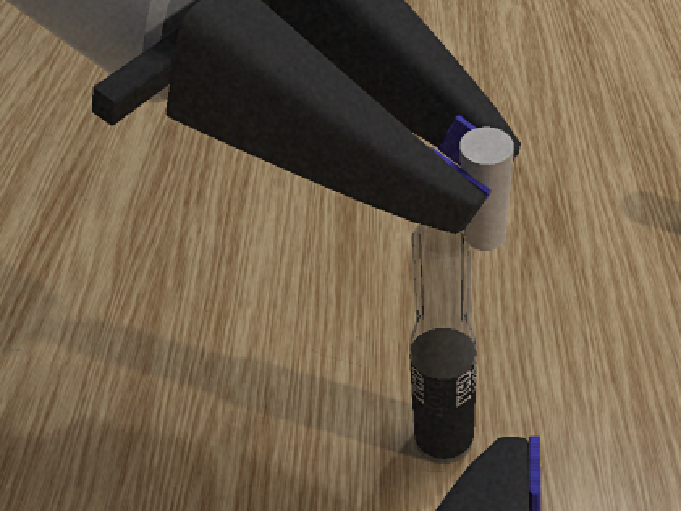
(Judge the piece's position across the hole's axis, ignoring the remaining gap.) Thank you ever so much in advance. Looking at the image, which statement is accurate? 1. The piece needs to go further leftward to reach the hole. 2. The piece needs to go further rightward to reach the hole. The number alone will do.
1

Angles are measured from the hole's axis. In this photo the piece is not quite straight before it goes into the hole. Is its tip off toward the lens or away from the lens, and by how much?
Away from the lens, 7°

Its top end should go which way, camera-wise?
Away from the camera.

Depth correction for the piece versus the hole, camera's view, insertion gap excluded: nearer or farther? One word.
farther

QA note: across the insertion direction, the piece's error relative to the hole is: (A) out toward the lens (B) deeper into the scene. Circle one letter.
A

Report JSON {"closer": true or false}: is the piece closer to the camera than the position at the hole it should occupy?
{"closer": true}
